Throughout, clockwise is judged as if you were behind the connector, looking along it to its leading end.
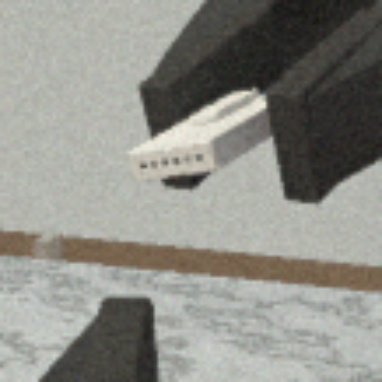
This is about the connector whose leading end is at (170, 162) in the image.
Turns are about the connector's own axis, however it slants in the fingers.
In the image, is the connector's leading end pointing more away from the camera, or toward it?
toward

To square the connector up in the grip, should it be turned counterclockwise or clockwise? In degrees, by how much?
counterclockwise, 12°

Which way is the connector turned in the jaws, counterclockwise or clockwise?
clockwise
